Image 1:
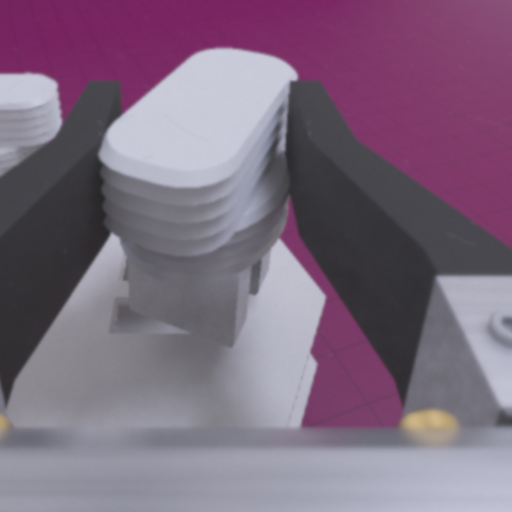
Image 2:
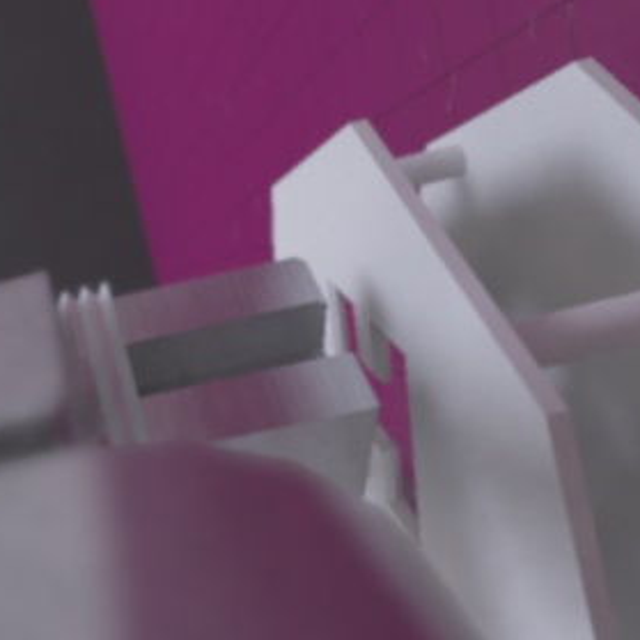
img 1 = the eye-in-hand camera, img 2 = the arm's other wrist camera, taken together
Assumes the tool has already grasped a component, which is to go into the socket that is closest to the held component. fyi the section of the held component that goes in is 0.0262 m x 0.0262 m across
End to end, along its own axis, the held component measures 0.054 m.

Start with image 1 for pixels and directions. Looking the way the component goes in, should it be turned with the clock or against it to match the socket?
Against it
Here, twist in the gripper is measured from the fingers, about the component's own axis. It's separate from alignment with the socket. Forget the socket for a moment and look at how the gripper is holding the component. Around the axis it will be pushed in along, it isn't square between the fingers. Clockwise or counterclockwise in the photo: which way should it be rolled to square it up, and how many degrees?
counterclockwise, 23 degrees
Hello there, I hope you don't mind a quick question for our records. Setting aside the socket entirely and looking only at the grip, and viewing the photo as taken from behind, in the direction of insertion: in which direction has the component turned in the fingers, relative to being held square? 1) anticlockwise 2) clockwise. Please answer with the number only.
2
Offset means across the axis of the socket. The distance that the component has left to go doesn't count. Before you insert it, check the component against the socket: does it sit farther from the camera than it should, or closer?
Closer
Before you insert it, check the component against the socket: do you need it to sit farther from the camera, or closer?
Farther
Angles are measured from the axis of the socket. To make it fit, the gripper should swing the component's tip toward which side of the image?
Right
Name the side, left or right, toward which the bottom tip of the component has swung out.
left
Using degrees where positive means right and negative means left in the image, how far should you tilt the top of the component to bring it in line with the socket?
-2°
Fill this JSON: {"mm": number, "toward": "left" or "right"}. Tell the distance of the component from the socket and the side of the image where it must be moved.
{"mm": 7.7, "toward": "left"}
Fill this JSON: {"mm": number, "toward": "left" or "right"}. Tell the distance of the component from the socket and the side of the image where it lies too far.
{"mm": 7.7, "toward": "right"}
